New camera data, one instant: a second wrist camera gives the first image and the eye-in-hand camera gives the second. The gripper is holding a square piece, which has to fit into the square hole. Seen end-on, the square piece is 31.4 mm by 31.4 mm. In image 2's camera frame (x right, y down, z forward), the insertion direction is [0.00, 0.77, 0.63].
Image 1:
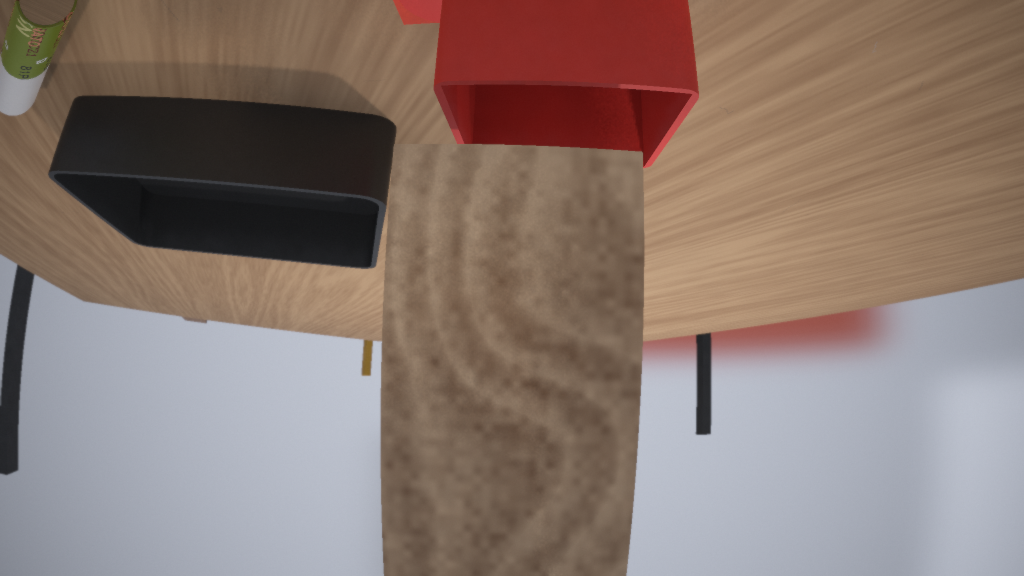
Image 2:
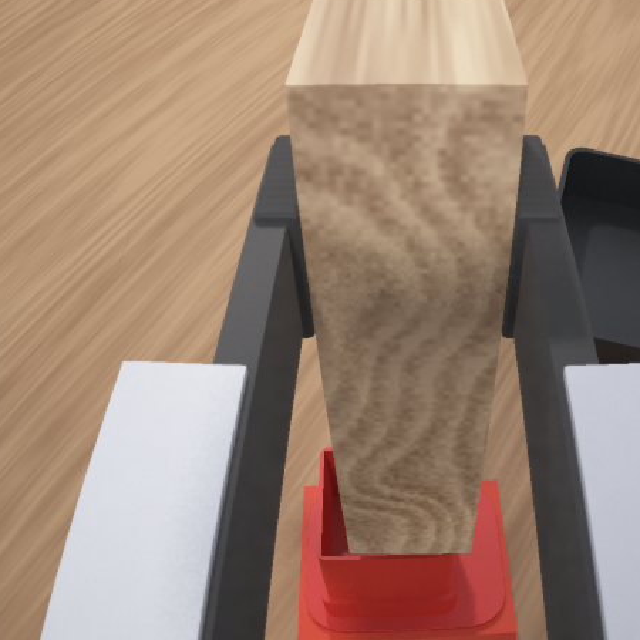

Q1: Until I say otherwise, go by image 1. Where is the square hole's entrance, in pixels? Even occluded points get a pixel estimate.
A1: (562, 131)

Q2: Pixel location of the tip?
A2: (517, 179)

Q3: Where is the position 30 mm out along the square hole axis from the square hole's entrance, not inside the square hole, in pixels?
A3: (559, 306)

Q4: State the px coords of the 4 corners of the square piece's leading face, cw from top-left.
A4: (394, 144), (642, 151), (601, 206), (431, 201)

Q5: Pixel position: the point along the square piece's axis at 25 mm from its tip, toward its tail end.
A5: (512, 344)

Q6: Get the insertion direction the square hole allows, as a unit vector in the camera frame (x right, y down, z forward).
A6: [0.03, -1.00, 0.07]

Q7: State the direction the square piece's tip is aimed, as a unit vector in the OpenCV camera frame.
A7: [0.03, -1.00, 0.07]

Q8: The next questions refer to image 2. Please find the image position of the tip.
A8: (410, 502)

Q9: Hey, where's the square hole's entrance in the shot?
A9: (384, 500)

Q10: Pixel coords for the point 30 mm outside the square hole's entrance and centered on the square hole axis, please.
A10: (380, 443)

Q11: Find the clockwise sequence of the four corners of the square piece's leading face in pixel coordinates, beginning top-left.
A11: (355, 454), (466, 454), (470, 553), (349, 552)

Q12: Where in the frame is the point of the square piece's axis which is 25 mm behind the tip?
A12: (410, 453)

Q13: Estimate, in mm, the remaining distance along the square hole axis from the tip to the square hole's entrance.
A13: 11.0 mm

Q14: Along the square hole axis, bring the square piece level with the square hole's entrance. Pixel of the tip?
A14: (410, 520)

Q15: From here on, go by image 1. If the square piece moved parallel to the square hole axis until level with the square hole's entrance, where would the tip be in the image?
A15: (519, 114)

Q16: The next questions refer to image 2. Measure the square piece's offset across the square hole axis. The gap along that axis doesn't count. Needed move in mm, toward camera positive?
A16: -7.2 mm

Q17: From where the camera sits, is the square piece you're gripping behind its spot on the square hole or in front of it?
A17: In front

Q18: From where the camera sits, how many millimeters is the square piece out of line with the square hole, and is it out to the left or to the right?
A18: 7.2 mm, to the right

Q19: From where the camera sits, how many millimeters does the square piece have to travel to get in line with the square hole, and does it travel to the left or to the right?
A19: 7.2 mm, to the left

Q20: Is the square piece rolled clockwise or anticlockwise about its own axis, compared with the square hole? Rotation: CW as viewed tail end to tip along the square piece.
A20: clockwise

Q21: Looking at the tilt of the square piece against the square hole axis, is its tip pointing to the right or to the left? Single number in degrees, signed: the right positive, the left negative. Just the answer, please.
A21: 0
